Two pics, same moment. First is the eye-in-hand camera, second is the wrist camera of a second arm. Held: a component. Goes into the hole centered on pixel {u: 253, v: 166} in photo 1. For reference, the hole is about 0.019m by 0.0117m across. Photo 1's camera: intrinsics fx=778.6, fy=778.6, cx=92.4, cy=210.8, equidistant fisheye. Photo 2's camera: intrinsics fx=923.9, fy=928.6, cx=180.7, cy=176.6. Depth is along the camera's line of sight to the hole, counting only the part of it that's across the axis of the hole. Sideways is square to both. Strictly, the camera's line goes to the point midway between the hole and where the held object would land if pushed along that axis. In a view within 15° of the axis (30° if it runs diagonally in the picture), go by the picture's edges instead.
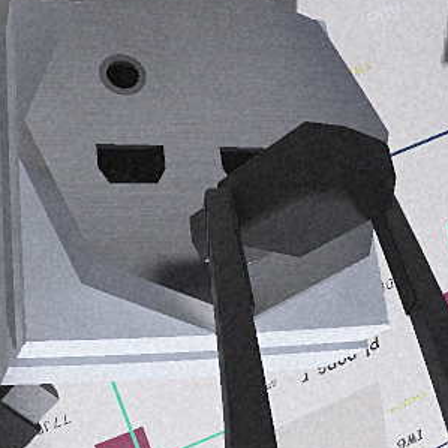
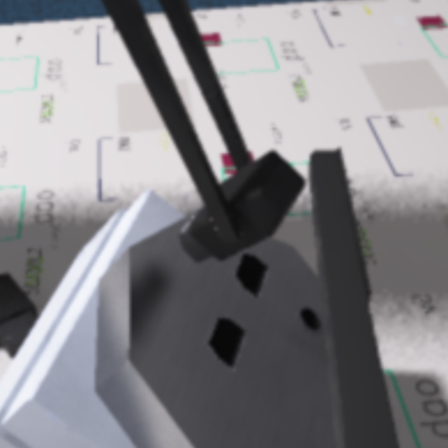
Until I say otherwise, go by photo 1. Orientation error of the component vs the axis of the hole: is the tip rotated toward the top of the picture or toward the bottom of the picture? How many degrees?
5° down
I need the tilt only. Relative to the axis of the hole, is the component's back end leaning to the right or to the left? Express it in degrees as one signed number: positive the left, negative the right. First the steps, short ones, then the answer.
Tip at (220, 244)
50 mm back along its center line: (367, 154)
If it were straight, that would be at (304, 159)
The difference has a component of 72.9 px to the right
At about 4.39 px/mm, that's 72.9 / 4.39 = 16.6 mm
Its back end leans asin(16.6 / 50) = 19° that way, so its tip points to the left
Answer: -19
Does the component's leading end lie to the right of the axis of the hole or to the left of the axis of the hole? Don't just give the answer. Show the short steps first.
Tip at (220, 244), hole at (253, 166)
Gap along the axis ≈ 13.7 mm
Pushed straight in, it lands at (203, 261)
Its miss has a component of 56.9 px to the left
Scale that way ≈ 3.42 px/mm
Offset = 56.9 / 3.42 = 16.6 mm
Answer: Left
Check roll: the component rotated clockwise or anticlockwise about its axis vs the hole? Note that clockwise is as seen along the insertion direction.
Clockwise
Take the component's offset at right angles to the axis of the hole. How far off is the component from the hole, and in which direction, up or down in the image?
29.4 mm down
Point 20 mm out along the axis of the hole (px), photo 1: (280, 134)
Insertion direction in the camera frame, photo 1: [-0.18, 0.37, 0.91]
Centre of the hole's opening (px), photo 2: (226, 339)
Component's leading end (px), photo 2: (199, 233)
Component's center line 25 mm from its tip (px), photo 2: (237, 211)
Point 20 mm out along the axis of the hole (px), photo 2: (262, 310)
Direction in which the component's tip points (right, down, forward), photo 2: [-0.47, 0.32, 0.82]
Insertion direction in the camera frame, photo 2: [-0.55, 0.58, 0.60]
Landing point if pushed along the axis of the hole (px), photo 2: (177, 254)
